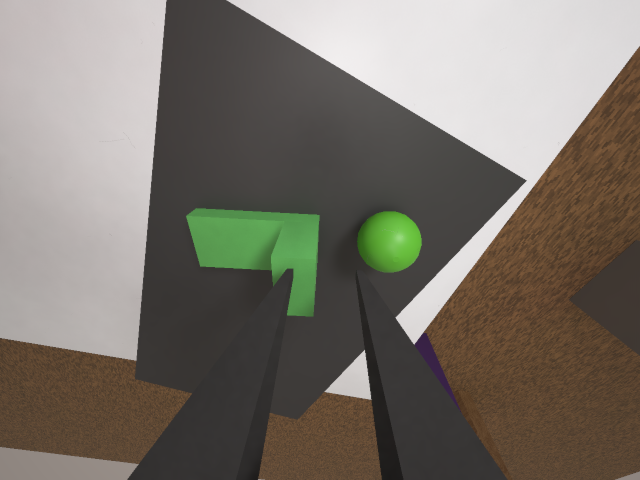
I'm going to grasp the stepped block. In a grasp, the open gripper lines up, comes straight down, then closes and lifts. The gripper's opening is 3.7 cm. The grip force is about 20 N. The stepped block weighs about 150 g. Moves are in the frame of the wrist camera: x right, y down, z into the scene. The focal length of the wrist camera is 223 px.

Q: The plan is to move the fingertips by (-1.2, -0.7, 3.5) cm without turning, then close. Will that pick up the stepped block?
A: No.

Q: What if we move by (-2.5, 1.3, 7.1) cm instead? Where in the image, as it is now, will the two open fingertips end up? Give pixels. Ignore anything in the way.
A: (275, 275) and (316, 276)

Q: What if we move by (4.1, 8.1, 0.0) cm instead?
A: (362, 406) and (424, 409)
